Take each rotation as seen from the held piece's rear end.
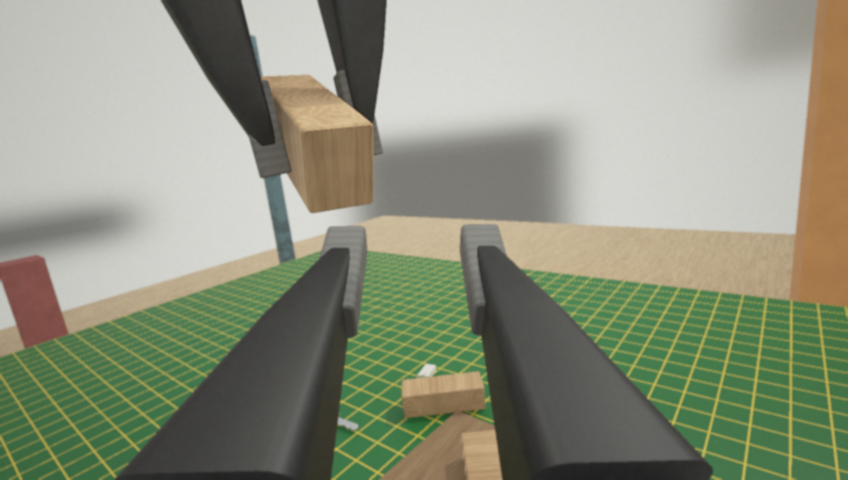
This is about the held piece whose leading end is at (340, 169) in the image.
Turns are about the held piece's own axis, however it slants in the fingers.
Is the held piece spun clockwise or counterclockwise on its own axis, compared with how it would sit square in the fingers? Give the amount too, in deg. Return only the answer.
4 degrees counterclockwise
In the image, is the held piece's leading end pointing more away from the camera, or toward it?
toward
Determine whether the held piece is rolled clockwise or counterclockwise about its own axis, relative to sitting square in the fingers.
counterclockwise
